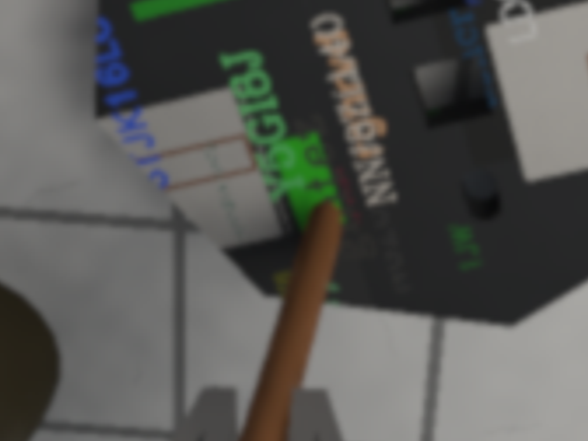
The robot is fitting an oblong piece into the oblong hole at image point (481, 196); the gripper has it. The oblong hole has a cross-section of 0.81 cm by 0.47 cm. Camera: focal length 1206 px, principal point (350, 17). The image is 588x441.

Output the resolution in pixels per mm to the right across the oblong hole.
7.3
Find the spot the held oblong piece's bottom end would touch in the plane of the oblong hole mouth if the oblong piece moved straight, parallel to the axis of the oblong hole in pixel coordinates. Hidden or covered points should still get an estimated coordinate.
(326, 219)
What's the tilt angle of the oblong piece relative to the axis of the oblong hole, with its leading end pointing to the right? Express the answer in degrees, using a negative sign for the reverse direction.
4.4
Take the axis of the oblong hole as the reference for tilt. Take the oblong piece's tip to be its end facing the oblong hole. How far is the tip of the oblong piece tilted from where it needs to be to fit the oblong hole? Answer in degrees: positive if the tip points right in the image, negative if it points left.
+4.4°
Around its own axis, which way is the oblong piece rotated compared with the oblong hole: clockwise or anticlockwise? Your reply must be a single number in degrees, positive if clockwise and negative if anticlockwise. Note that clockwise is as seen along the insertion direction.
17.3
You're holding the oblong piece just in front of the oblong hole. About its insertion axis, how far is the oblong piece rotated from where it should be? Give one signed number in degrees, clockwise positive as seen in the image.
+17.3°
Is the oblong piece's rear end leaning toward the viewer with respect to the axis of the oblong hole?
Yes
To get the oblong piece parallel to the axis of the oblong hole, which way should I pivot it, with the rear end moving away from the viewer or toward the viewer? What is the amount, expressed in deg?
Away, 1.9°
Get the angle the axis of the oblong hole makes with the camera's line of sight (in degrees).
31.0°
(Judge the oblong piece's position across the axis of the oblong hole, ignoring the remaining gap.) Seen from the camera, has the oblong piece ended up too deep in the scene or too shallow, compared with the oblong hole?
Too deep
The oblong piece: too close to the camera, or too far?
Too far
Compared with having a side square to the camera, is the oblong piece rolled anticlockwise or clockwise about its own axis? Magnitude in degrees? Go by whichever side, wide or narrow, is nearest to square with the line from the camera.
Anticlockwise, 12.8°
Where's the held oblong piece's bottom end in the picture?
(325, 225)
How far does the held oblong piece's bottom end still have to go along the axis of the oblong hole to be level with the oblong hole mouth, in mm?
2 mm
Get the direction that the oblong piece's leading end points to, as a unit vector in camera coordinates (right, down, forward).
[0.13, -0.35, 0.93]
